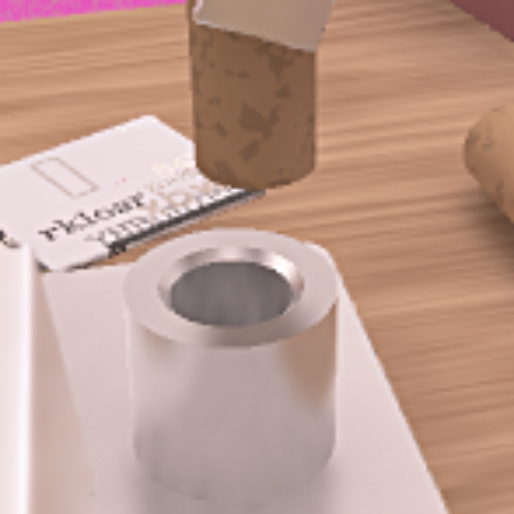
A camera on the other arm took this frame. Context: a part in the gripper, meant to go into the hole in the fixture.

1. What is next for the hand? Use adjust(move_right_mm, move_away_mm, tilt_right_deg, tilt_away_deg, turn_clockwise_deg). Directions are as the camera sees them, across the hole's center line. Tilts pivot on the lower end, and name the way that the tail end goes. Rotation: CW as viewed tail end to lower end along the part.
adjust(-4.7, -11.2, 1, -1, 0)
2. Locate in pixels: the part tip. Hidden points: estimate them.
(256, 160)
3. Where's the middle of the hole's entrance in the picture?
(230, 285)
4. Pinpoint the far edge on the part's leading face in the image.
(255, 132)
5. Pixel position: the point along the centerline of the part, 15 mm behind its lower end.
(253, 79)
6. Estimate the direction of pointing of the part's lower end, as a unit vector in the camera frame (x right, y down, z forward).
[0.01, 0.86, 0.51]
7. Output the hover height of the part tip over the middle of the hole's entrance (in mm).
17.8 mm
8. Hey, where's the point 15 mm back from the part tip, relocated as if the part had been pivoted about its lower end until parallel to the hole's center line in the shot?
(255, 80)
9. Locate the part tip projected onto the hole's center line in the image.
(228, 194)
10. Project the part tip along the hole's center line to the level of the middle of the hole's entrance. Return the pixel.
(257, 248)
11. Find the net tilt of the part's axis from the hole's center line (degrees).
1°
